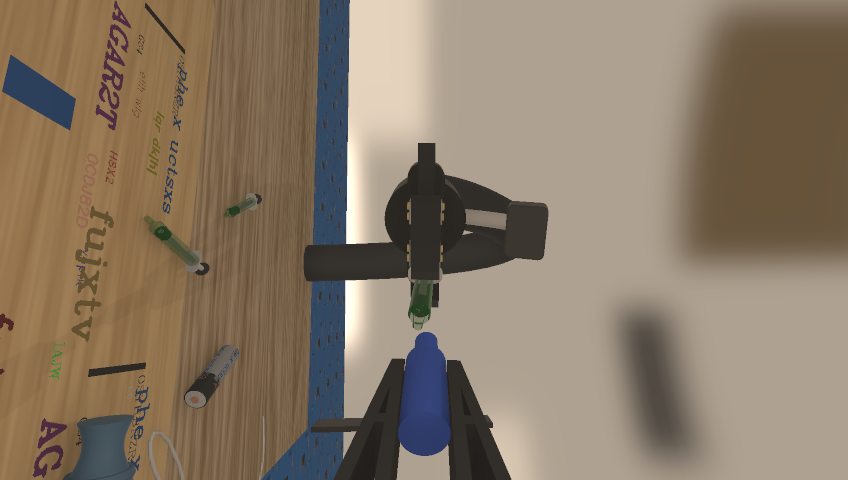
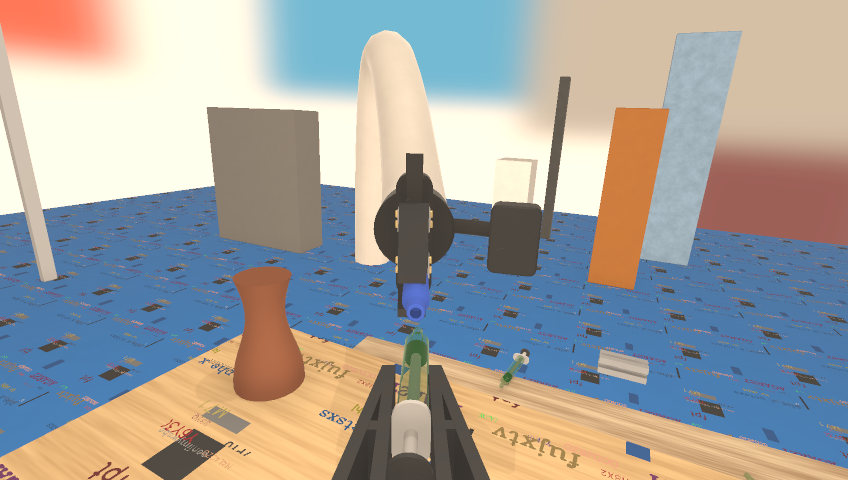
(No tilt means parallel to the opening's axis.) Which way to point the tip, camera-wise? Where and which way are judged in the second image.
Toward the camera.
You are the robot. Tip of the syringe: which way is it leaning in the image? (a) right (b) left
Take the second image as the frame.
a
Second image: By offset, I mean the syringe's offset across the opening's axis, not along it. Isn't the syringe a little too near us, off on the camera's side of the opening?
No
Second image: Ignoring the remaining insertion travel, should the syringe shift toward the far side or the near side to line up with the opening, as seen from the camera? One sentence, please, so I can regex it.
It should shift toward the near side.
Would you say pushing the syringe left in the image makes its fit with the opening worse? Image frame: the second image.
No
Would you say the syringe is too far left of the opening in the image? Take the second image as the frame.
No
